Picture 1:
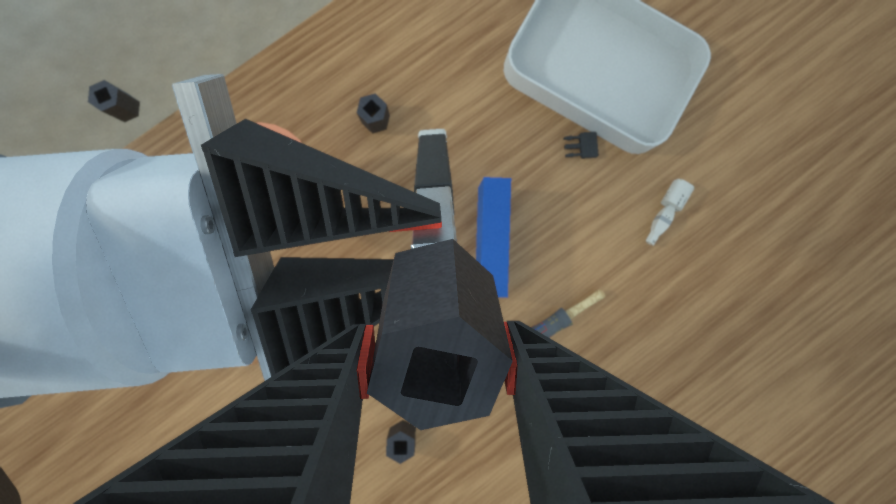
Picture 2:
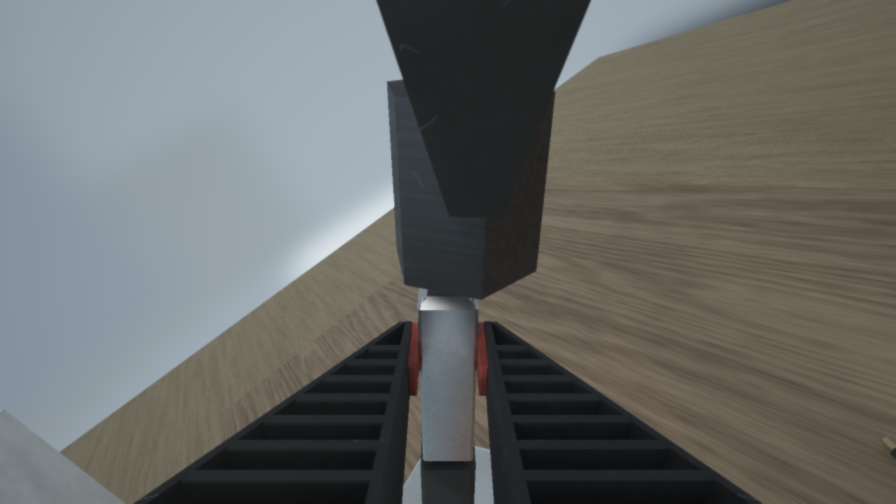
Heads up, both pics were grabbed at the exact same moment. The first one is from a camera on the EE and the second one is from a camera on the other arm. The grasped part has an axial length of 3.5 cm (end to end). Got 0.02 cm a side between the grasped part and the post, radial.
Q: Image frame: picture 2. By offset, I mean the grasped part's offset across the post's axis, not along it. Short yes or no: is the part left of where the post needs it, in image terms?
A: No

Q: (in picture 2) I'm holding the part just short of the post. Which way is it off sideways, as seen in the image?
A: Right.

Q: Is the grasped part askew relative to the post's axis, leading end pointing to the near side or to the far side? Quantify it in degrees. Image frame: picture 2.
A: 0°

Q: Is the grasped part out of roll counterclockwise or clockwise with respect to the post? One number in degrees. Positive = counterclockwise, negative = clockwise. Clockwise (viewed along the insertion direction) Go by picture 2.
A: -19

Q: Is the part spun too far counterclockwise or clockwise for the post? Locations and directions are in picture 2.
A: Clockwise

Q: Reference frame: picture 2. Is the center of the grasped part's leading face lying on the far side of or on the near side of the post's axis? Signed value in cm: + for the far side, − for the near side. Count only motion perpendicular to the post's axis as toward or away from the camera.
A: 0.02
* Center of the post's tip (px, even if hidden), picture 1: (435, 266)
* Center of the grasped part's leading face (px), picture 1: (437, 288)
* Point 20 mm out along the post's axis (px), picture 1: (436, 307)
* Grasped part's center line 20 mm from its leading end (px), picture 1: (438, 333)
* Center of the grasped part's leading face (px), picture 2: (463, 260)
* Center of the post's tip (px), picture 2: (447, 285)
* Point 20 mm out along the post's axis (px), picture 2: (447, 197)
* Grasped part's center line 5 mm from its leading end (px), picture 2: (463, 238)
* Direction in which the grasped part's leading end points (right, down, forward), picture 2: [0.00, 0.88, 0.48]
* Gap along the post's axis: 0.60 cm
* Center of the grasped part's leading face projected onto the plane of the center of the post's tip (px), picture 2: (462, 284)
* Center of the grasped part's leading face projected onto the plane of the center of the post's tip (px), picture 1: (437, 276)
